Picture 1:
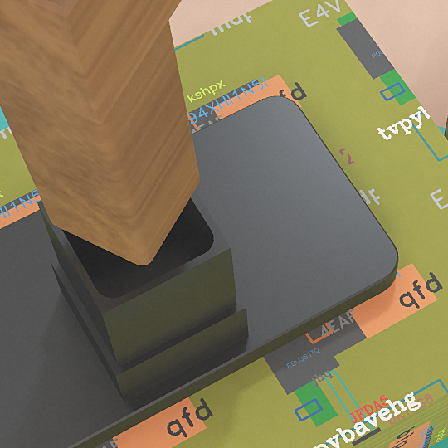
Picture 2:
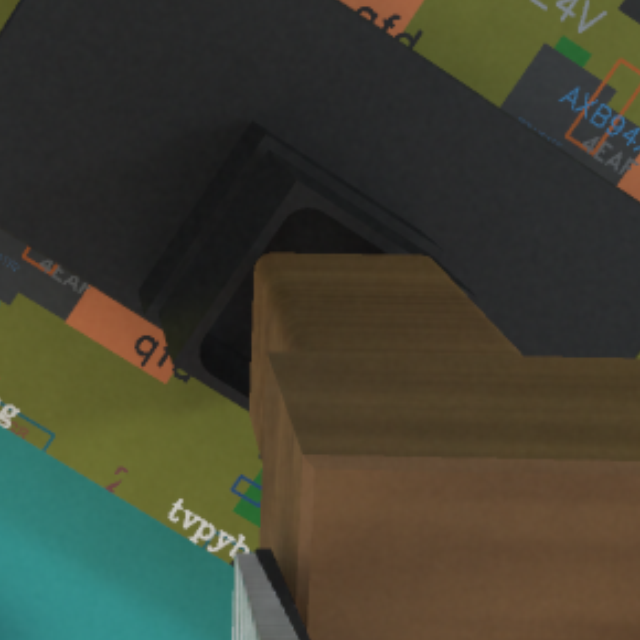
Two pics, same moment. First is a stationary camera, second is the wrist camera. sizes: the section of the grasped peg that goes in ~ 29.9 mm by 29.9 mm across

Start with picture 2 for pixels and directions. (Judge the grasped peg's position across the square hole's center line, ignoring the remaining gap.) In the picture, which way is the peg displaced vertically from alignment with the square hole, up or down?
Up

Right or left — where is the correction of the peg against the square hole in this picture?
Left

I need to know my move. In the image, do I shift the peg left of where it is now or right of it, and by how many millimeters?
Left of it, 0.8 mm

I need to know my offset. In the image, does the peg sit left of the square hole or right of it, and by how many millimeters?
Right of it, 0.8 mm

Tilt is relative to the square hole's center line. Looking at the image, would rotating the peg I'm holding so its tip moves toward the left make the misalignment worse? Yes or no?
No

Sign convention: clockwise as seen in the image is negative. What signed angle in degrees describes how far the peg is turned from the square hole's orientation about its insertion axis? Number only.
32

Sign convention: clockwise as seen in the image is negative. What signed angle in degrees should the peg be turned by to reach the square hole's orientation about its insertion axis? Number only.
-32

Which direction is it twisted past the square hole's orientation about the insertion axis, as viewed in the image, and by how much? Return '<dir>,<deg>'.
counterclockwise,32
